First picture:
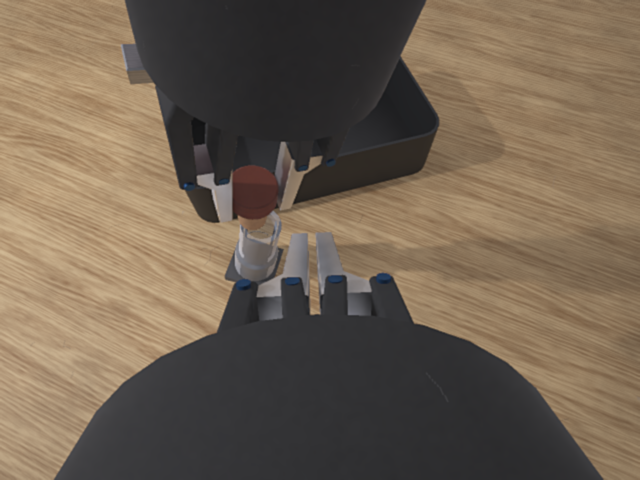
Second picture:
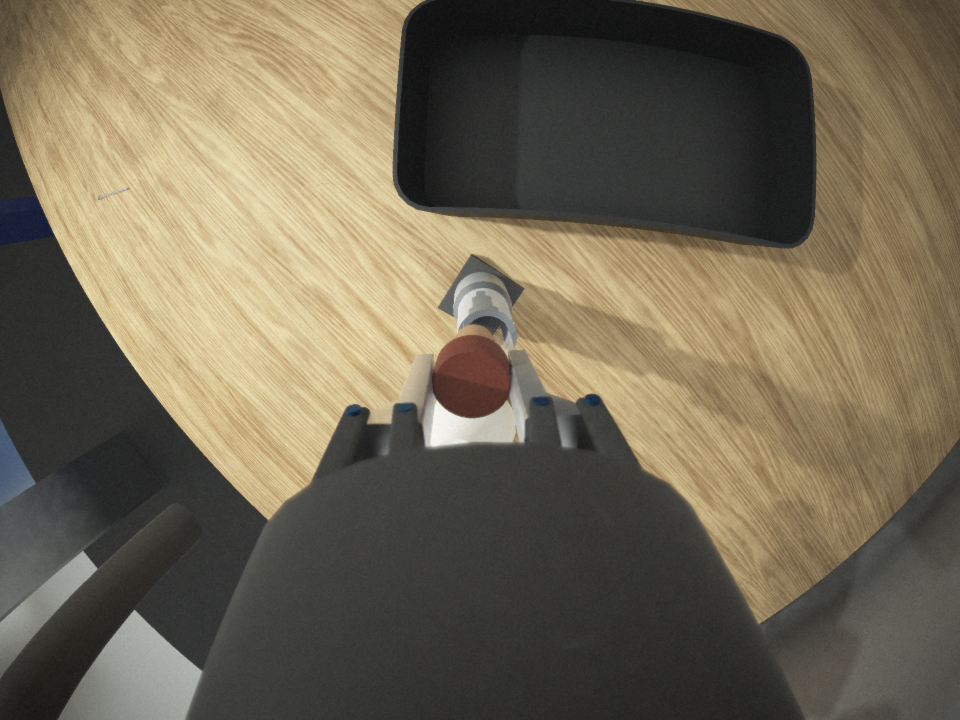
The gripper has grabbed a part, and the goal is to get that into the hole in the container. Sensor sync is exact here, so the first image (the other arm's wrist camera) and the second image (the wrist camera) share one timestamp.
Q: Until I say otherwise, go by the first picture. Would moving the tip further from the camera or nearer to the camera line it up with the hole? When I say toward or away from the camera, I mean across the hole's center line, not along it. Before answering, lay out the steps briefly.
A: The first picture: tip at (252, 217), hole at (261, 224)
The second picture: tip at (474, 343), hole at (487, 337)
Let g be the gap along the axis, d the offset away from the first picture's camera, and s the offset to the right in the first picture
s ≈ -6.2 mm
In the first picture it looks 3.5 mm out along the axis: 0.46 g + 0.89 d + 0.02 s = 3.5
In the second picture it looks 1.6 mm out along the axis: 0.36 g - 0.81 d + 0.46 s = 1.6
Solving: g = 10.0 mm, d = -1.1 mm
Final answer: further

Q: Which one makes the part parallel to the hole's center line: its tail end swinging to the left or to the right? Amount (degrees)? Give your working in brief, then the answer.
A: Tip at (252, 217)
30 mm back along its center line: (252, 194)
If it were straight, that would be at (255, 193)
The difference has a component of 2.3 px to the left
At about 1.79 px/mm, that's 2.3 / 1.79 = 1.3 mm
Its tail end leans asin(1.3 / 30) = 2° that way, so its tip points to the right
Final answer: right, 2 degrees

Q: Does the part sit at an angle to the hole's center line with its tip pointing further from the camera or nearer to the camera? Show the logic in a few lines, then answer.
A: Tip at (252, 217)
30 mm back along its center line: (252, 194)
If it were straight, that would be at (255, 193)
The difference has a component of 1.5 px nearer to the camera
At about 1.49 px/mm, that's 1.5 / 1.49 = 1.0 mm
Its tail end leans asin(1.0 / 30) = 2° that way, so its tip points further from the camera
Final answer: further
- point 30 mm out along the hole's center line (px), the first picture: (264, 201)
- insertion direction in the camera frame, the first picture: [-0.21, 0.42, 0.88]
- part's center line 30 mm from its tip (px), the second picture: (471, 374)
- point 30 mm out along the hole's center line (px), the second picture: (491, 365)
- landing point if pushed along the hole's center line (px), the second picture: (473, 335)
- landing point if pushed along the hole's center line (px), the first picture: (251, 224)

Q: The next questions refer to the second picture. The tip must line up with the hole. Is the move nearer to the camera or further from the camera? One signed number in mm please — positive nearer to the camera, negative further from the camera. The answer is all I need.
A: -1.8

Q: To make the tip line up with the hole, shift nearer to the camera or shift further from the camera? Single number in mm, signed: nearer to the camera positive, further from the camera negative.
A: -1.8
